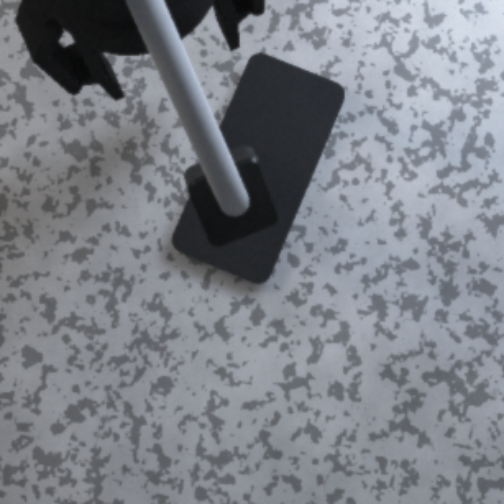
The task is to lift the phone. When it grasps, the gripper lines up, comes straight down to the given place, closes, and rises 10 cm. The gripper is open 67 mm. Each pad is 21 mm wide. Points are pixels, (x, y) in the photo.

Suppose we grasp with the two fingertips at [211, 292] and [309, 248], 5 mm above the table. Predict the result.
It slips out as the fingers close.
